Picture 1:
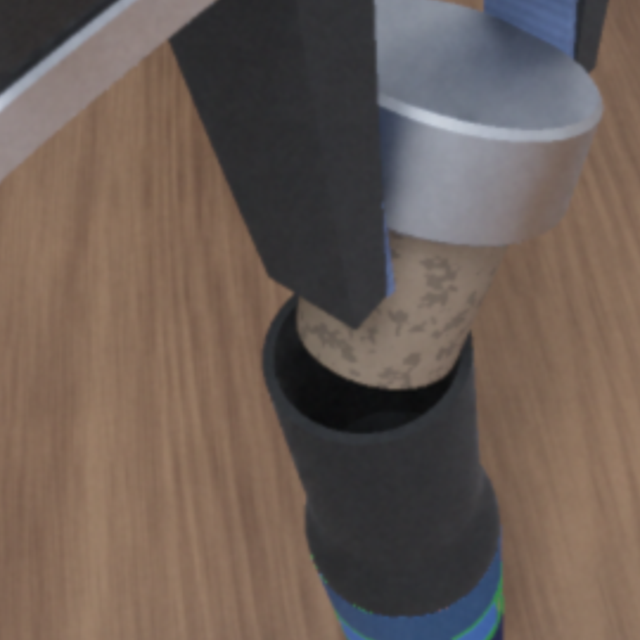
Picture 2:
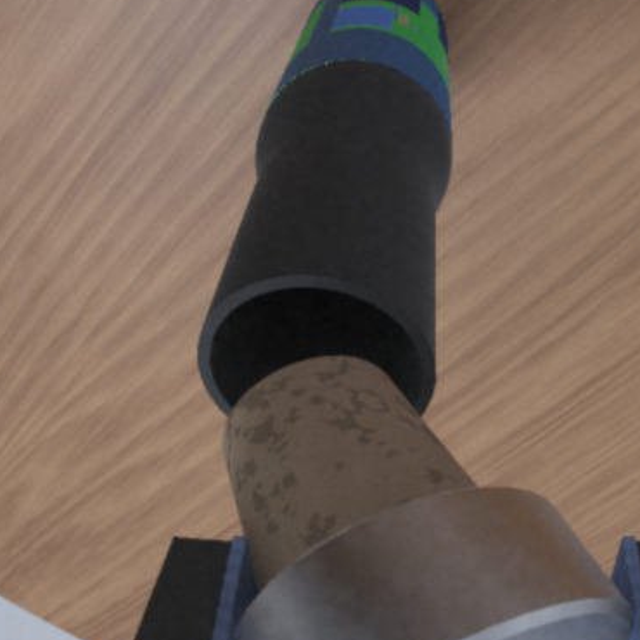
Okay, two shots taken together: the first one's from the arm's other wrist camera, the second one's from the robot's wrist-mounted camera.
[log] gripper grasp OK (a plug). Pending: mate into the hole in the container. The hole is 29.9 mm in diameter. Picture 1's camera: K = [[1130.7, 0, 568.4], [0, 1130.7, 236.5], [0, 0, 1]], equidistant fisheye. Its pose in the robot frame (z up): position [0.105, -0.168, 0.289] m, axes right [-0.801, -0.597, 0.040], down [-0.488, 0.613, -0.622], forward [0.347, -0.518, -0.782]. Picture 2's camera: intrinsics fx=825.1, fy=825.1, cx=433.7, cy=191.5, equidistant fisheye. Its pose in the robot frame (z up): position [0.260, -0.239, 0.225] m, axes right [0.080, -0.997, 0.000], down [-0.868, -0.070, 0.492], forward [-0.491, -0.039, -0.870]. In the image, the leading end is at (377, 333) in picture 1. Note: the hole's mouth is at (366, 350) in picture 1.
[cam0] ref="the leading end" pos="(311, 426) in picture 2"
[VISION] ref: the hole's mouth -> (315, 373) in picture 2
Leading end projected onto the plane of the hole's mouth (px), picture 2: (317, 389)
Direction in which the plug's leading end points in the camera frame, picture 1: [-0.31, 0.82, 0.48]
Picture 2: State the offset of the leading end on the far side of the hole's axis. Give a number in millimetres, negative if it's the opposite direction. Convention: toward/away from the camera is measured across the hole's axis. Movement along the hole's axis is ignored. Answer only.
3.0
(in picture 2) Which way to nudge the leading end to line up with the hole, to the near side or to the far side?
Near side
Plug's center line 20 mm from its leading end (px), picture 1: (408, 223)
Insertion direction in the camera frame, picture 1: [-0.04, 0.62, 0.78]
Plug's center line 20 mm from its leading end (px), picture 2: (368, 540)
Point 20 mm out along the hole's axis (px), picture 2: (297, 483)
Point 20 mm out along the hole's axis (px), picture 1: (352, 273)
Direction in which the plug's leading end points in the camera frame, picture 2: [-0.43, -0.48, 0.76]
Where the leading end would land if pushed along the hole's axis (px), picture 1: (382, 359)
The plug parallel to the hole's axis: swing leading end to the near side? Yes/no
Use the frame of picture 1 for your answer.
No
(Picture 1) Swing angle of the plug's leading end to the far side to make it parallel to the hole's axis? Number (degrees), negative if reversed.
16
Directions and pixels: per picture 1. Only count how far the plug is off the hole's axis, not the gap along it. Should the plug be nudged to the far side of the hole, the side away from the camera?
Yes
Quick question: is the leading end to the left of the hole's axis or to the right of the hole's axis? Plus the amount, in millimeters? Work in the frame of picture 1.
2.1 mm right
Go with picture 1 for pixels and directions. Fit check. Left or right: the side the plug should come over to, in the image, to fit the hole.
Left
